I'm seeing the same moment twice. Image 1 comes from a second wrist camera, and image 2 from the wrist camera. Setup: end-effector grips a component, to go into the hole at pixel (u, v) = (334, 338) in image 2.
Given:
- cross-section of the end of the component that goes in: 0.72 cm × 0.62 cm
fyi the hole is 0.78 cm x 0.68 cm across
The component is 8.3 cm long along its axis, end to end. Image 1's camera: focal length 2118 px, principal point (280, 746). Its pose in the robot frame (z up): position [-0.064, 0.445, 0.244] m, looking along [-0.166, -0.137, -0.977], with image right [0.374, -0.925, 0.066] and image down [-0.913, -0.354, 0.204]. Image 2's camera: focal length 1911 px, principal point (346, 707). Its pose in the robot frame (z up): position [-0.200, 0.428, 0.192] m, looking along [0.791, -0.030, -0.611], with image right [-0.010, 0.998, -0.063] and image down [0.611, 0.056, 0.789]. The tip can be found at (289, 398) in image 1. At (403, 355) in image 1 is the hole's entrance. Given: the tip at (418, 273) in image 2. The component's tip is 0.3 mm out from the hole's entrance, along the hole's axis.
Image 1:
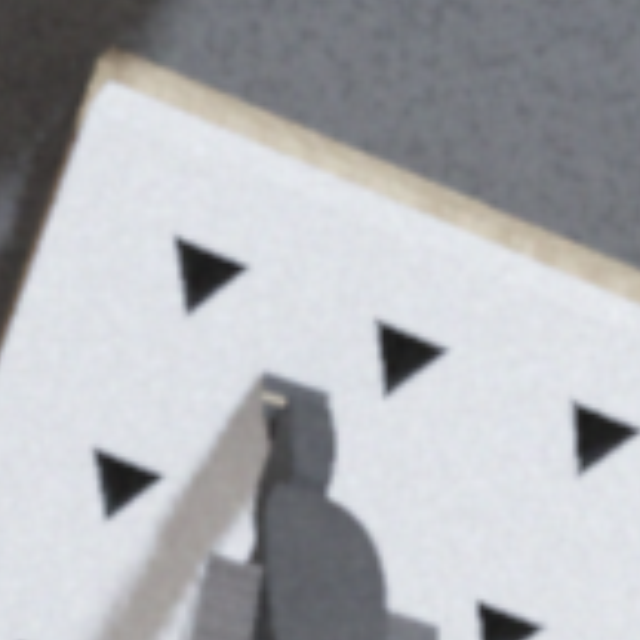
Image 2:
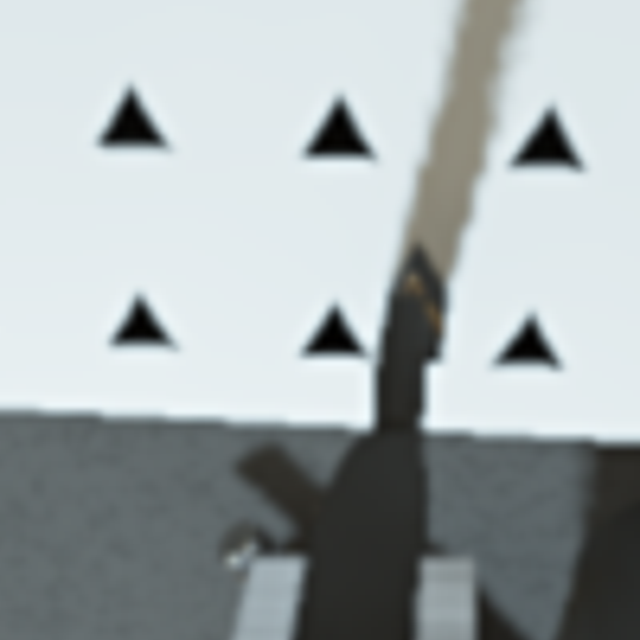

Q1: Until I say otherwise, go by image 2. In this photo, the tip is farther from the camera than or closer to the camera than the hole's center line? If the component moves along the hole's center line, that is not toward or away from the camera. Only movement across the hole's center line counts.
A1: closer
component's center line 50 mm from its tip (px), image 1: (300, 573)
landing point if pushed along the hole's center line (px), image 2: (418, 272)
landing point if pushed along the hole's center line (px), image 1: (289, 398)
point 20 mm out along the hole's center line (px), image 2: (322, 431)
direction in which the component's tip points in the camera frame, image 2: [0.10, -0.62, 0.78]
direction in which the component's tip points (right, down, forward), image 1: [-0.01, -0.42, 0.91]

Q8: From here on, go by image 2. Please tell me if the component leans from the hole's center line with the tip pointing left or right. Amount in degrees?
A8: right, 2.2 degrees

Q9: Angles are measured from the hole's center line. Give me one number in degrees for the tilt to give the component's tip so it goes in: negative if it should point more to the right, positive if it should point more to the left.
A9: +2.2°

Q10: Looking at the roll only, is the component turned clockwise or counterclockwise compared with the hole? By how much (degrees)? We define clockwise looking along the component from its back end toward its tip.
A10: counterclockwise, 3.7 degrees

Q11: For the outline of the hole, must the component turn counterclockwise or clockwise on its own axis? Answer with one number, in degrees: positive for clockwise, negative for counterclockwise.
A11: 3.7
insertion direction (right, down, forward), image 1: [0.02, -0.41, 0.91]
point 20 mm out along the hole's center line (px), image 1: (410, 409)

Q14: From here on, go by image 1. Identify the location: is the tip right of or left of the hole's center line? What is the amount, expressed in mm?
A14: left, 11.3 mm

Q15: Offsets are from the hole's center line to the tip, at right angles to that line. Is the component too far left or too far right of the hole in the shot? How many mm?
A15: Left, 11.3 mm
